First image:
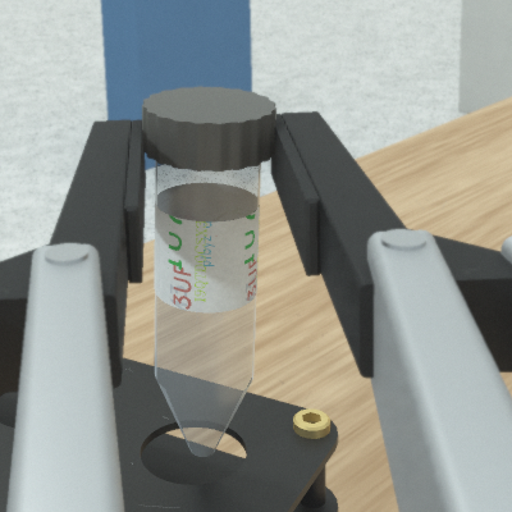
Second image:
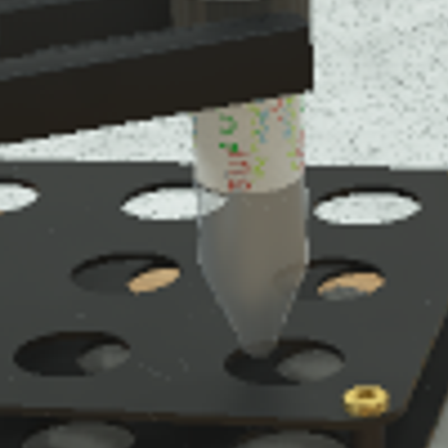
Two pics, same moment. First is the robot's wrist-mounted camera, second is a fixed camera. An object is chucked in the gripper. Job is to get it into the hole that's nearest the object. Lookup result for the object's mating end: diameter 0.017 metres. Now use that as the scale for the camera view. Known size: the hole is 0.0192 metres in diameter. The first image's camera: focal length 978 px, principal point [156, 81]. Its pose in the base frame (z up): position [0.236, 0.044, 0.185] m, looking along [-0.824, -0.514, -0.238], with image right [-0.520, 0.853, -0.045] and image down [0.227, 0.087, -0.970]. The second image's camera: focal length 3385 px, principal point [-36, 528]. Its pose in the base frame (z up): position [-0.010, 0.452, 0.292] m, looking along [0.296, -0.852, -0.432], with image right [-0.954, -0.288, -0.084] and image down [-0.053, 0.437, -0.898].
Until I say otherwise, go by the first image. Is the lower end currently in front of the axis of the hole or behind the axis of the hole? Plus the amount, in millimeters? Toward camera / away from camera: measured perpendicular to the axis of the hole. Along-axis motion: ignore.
4.6 mm in front
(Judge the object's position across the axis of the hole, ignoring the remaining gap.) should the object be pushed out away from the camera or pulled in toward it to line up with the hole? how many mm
pushed out away from the camera, 4.6 mm
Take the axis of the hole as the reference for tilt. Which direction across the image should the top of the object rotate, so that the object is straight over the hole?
Left
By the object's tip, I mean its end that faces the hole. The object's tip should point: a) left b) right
b
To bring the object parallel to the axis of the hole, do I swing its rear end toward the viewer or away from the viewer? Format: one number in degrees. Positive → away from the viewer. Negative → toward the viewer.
+1
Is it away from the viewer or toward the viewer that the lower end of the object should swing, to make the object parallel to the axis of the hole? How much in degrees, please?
1 degree toward
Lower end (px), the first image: [202, 449]
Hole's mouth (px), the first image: [193, 450]
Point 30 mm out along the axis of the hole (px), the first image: [186, 297]
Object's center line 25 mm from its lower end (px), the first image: [204, 319]
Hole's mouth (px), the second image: [284, 361]
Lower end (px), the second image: [259, 350]
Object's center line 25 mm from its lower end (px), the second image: [251, 206]
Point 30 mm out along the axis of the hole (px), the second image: [275, 184]
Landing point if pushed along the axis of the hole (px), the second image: [260, 370]
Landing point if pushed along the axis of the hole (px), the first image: [203, 466]
